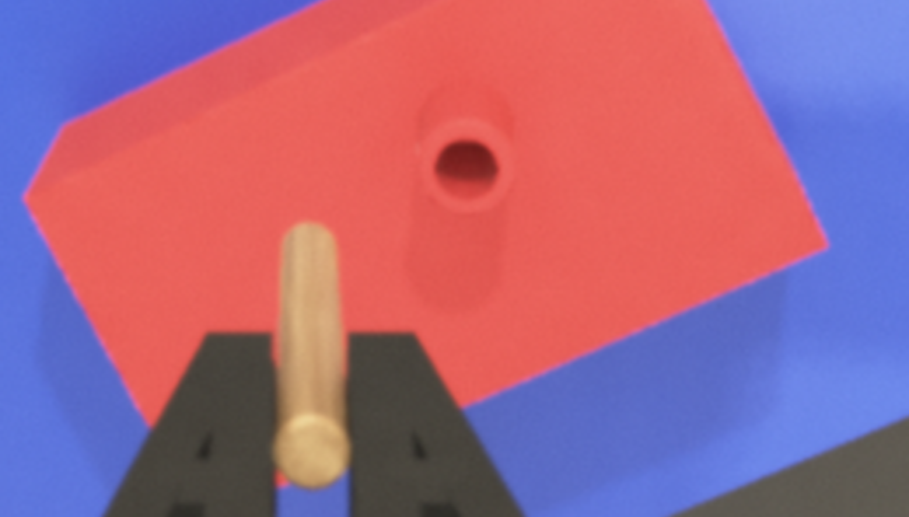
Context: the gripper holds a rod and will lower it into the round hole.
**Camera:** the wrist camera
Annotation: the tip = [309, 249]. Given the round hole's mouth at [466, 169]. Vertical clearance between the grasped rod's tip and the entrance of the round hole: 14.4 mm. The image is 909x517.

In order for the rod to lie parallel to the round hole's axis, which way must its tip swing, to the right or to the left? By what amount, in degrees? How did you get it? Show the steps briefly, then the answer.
Tip at [309, 249]
30 mm back along its center line: [311, 387]
If it were straight, that would be at [274, 450]
The difference has a component of 32.0 px to the right
At about 16.04 px/mm, that's 32.0 / 16.04 = 2.0 mm
Its tail end leans asin(2.0 / 30) = 4° that way, so its tip points to the left
Final answer: 4 deg right

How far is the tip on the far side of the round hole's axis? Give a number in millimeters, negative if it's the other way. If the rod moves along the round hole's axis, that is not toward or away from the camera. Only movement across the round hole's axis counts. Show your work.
Tip at [309, 249], round hole at [466, 169]
Gap along the axis ≈ 14.4 mm
Pushed straight in, it lands at [321, 177]
Its miss has a component of 23.6 px further from the camera
Scale that way ≈ 11.29 px/mm
Offset = 23.6 / 11.29 = 2.1 mm
Final answer: 2.1

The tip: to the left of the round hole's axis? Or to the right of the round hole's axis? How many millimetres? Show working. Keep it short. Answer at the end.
Tip at [309, 249], round hole at [466, 169]
Gap along the axis ≈ 14.4 mm
Pushed straight in, it lands at [321, 177]
Its miss has a component of 143.9 px to the left
Scale that way ≈ 11.91 px/mm
Offset = 143.9 / 11.91 = 12.1 mm
Final answer: 12.1 mm left

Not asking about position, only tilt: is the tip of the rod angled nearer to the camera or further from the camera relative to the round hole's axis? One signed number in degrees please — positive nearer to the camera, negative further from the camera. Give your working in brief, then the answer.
Tip at [309, 249]
30 mm back along its center line: [311, 387]
If it were straight, that would be at [274, 450]
The difference has a component of 63.6 px nearer to the camera
At about 14.97 px/mm, that's 63.6 / 14.97 = 4.2 mm
Its tail end leans asin(4.2 / 30) = 8° that way, so its tip points further from the camera
Final answer: -8
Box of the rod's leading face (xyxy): [281, 221, 336, 276]
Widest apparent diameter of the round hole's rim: 66 px
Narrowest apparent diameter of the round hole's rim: 62 px
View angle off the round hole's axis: 22 deg
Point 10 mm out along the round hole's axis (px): [467, 217]
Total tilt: 9 deg
